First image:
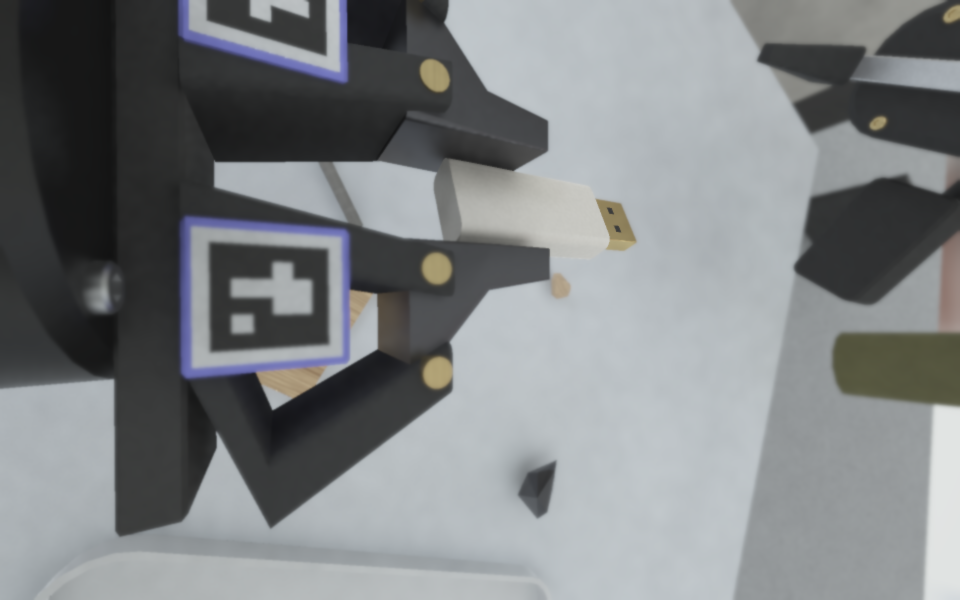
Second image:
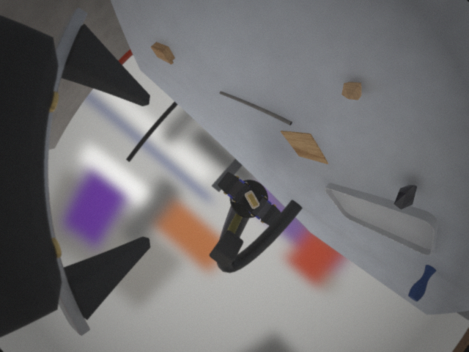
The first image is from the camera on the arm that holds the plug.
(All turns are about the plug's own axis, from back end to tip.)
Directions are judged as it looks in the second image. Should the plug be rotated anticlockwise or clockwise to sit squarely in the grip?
Anticlockwise
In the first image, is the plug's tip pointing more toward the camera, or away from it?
Away
